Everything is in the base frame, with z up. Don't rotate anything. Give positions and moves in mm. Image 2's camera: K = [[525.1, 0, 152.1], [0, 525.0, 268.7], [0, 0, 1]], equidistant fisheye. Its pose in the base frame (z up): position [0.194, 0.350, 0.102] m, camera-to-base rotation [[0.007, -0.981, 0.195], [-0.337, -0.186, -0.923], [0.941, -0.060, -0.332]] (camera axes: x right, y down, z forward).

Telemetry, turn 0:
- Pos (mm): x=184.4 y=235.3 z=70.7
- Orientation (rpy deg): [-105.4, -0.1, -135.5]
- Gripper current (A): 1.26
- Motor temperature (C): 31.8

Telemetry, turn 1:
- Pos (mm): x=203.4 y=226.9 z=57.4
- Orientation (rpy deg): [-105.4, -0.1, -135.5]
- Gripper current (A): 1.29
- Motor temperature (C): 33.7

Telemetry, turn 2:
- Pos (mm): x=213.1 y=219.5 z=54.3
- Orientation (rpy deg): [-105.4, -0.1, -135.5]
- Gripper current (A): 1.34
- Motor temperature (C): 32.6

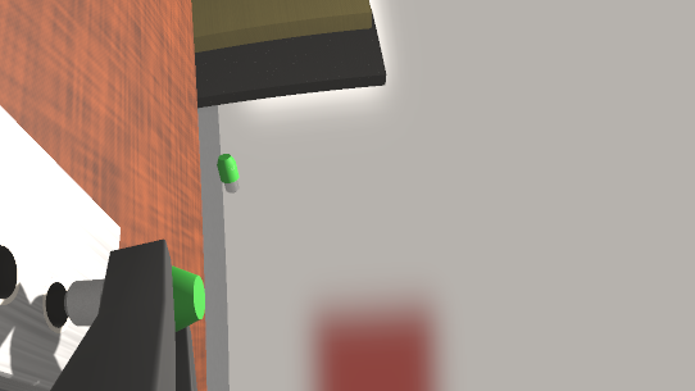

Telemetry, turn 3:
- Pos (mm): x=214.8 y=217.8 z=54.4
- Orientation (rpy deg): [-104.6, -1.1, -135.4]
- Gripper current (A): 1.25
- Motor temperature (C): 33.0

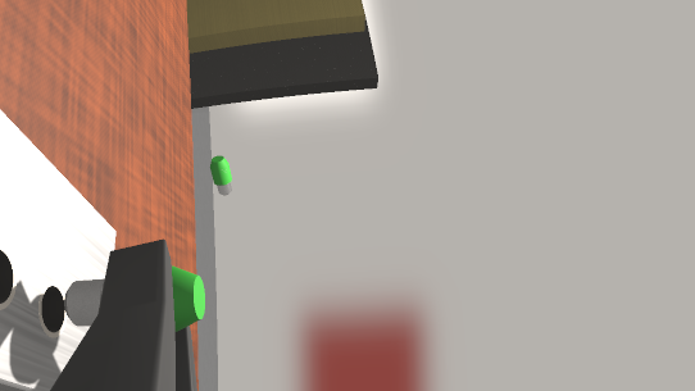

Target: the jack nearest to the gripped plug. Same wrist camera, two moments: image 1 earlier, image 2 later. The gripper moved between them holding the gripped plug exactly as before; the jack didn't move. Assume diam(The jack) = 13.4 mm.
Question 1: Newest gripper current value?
1.25 A
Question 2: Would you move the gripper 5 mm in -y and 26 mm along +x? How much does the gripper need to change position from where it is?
x=26.0 y=-5.0 z=0.0
